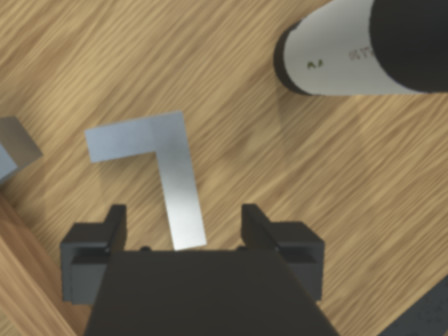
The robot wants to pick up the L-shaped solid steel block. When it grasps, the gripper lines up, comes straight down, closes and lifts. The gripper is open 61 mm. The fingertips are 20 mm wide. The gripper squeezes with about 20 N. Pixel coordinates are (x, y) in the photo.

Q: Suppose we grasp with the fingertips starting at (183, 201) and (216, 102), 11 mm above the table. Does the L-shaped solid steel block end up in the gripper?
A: No.
